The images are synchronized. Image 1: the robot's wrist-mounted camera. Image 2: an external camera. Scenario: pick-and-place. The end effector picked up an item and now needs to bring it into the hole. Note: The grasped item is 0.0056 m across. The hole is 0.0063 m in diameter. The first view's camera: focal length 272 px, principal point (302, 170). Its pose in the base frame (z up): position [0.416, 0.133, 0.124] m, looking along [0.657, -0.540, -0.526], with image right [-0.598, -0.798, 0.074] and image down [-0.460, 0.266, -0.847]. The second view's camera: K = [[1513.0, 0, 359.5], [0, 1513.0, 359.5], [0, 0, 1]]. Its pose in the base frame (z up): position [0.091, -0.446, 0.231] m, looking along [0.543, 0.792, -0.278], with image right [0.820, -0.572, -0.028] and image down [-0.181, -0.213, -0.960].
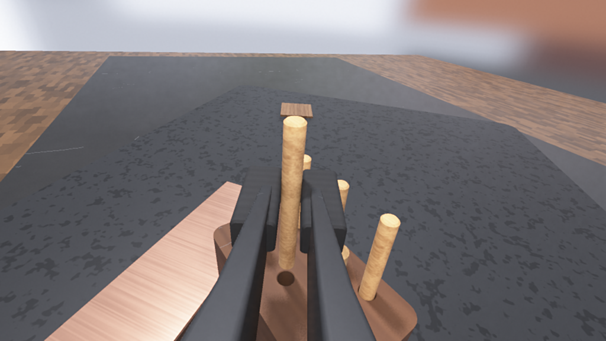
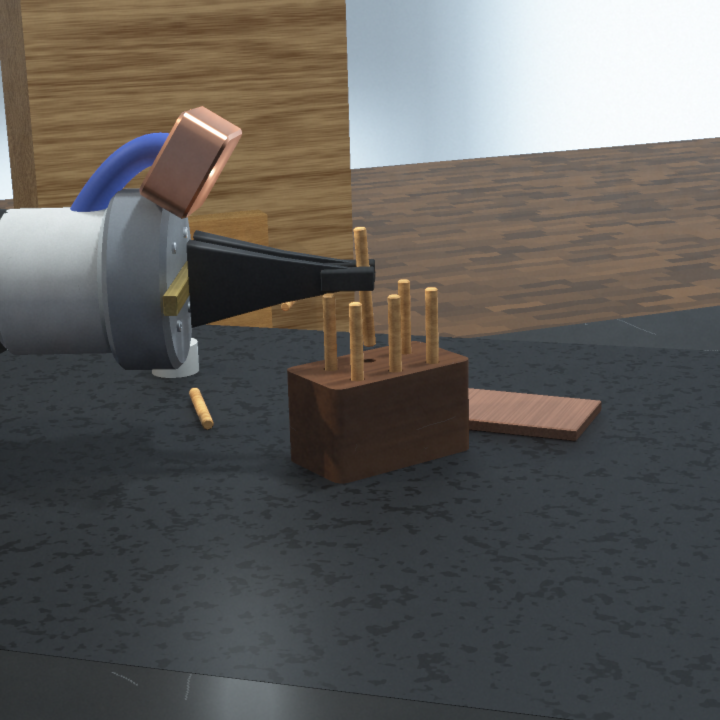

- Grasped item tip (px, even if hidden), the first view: (286, 263)
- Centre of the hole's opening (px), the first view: (285, 277)
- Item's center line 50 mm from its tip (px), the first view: (294, 135)
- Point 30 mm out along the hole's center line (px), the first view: (289, 214)
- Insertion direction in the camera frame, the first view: [-0.07, 0.85, 0.53]
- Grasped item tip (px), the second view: (369, 345)
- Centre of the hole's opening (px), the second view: (368, 360)
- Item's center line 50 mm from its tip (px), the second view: (360, 237)
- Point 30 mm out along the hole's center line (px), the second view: (367, 296)
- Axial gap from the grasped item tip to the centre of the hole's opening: 7.0 mm
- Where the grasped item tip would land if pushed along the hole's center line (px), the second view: (370, 360)
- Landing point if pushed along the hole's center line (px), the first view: (285, 276)
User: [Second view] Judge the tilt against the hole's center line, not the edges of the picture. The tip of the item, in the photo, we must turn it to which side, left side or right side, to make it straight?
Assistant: left
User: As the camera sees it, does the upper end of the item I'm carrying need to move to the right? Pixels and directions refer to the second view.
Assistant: Yes
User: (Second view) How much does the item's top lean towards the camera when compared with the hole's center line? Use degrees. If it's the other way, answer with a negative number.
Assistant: -0.2
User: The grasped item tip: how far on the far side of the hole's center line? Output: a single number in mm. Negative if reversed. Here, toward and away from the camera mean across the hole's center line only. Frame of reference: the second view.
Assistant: 0.0
